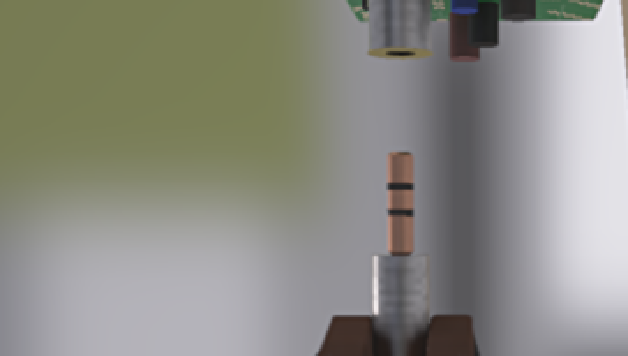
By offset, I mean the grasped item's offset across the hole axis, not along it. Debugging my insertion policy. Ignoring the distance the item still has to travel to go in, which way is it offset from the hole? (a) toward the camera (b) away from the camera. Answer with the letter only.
a

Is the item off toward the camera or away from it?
toward
